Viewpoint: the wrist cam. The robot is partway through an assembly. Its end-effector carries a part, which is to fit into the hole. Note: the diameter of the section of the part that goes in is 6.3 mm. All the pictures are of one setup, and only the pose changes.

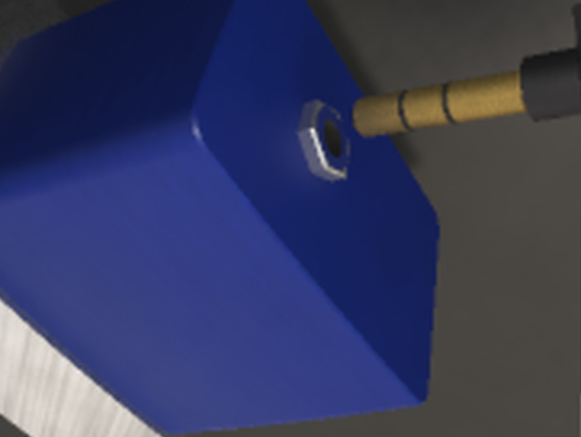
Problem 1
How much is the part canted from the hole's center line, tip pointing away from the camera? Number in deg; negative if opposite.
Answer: +7

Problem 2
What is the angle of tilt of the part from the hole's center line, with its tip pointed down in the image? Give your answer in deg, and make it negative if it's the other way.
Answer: -5

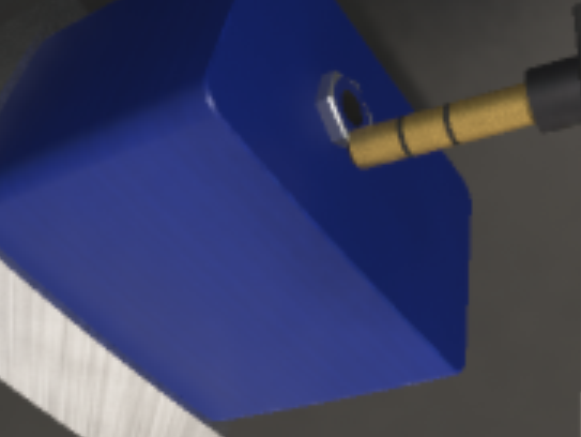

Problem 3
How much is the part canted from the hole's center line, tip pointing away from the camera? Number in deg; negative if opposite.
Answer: -3

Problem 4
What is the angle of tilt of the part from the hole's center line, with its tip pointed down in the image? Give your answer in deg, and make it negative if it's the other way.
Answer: -4

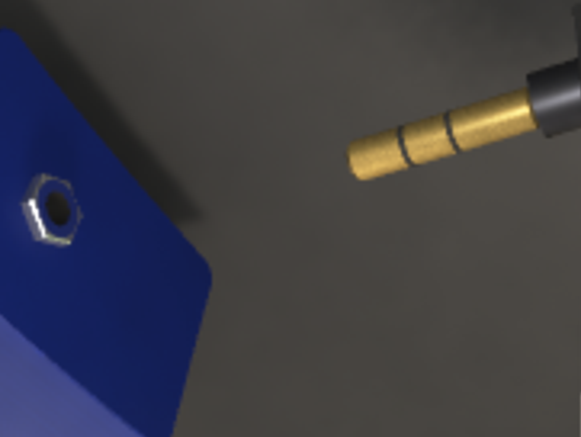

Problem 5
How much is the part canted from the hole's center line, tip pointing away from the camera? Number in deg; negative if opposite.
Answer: -3

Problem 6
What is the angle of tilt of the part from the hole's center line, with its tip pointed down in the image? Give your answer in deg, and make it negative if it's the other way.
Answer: +2
